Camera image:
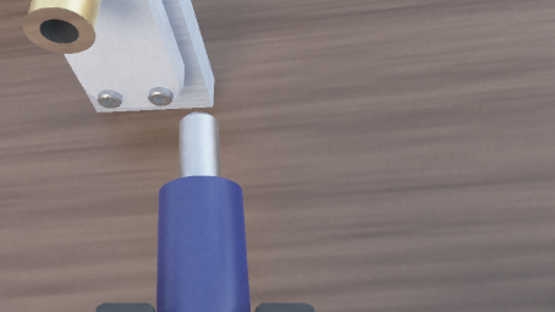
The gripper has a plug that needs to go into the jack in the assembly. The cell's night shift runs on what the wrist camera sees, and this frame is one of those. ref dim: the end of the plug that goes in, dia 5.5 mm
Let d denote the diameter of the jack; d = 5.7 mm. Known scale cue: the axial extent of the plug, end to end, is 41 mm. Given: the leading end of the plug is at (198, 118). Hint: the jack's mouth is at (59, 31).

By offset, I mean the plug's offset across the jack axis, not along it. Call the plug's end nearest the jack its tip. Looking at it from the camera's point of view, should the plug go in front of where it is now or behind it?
front
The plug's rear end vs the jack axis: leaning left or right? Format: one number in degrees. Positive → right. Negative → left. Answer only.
5
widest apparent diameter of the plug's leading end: 27 px
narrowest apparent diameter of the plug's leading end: 14 px
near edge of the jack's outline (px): (59, 19)
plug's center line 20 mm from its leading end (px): (202, 265)
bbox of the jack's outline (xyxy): [39, 18, 79, 43]
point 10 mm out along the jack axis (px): (44, 89)
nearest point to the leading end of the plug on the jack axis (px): (45, 84)
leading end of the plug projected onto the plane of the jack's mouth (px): (202, 65)
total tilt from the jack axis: 5°
